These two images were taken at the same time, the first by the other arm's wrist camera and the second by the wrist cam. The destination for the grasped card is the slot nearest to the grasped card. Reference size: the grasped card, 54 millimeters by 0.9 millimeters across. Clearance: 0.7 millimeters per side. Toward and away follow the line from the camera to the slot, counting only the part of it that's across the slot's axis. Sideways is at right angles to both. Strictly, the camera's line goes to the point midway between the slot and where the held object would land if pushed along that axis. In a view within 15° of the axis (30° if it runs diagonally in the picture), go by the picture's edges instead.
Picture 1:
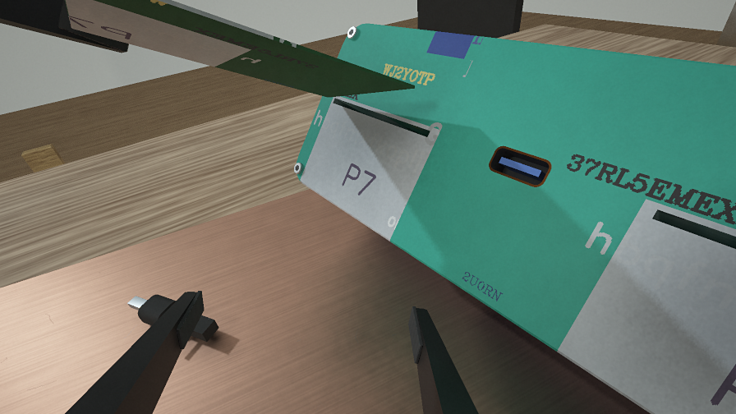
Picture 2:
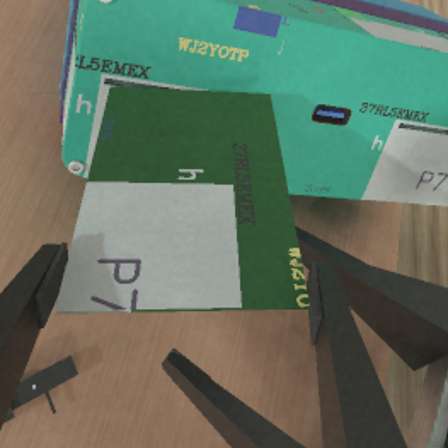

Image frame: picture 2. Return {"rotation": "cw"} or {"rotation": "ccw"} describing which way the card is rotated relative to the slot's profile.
{"rotation": "ccw"}

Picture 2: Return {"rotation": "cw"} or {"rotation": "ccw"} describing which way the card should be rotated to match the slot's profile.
{"rotation": "cw"}

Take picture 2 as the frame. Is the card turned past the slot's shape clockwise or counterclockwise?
counterclockwise

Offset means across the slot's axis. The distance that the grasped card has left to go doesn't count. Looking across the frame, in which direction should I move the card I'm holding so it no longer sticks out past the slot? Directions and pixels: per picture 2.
To the left.

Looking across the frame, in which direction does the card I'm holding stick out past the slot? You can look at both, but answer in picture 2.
To the right.

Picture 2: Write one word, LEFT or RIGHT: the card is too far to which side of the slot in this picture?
RIGHT

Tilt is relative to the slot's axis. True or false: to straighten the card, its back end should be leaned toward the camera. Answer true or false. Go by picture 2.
true

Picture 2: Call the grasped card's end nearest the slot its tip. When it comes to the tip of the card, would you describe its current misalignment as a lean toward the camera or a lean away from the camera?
Toward

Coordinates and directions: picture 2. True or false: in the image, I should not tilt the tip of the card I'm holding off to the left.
False

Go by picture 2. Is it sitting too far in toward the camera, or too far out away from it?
Too far in toward the camera
